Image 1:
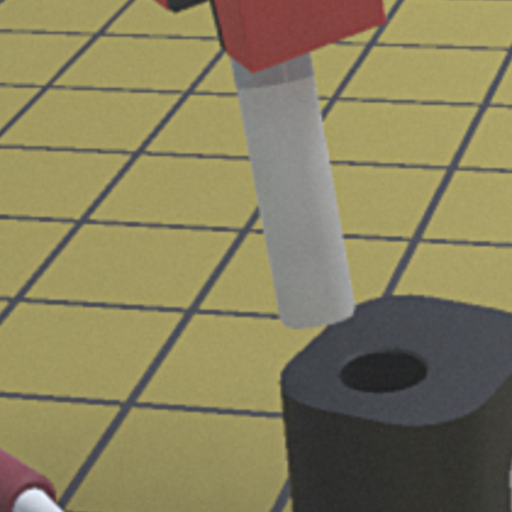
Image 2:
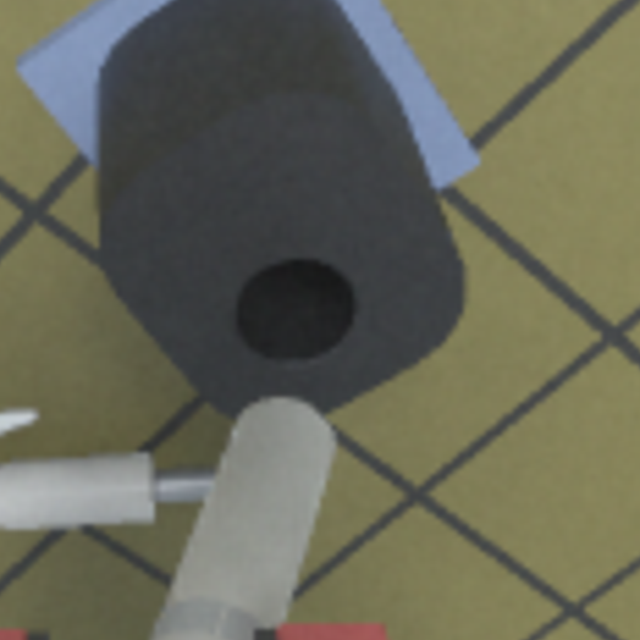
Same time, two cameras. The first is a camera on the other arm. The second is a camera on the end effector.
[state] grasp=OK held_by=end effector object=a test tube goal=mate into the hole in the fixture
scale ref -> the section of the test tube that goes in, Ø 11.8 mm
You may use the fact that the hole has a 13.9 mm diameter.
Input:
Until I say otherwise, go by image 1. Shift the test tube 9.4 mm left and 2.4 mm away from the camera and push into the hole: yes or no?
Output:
No. That move goes the wrong way. Tilt the test tube's tail end 6° right and 16° toward the camera, pivoting on its tip. Shift the test tube 9.4 mm right and 2.4 mm away from the camera. Then push it straight in.
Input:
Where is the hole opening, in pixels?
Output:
x=382, y=369
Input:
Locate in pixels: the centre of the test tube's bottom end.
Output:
x=318, y=319
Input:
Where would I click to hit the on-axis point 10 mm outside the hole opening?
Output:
x=379, y=313
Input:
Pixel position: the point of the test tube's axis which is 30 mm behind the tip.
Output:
x=283, y=126
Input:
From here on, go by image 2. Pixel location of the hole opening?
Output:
x=296, y=314
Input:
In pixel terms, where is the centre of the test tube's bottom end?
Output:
x=285, y=436
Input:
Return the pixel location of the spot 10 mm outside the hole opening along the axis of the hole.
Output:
x=305, y=362
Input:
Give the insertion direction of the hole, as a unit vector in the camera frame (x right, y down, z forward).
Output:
[-0.01, -0.62, 0.78]
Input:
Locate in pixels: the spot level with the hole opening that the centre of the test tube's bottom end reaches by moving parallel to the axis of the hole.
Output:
x=276, y=383
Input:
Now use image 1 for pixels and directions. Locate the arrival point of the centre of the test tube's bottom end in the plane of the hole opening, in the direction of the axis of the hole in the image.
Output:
x=323, y=381
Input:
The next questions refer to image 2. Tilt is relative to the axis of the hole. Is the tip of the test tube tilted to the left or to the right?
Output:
The tip is tilted to the right.
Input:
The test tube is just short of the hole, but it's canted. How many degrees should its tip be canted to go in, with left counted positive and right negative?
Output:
+16°
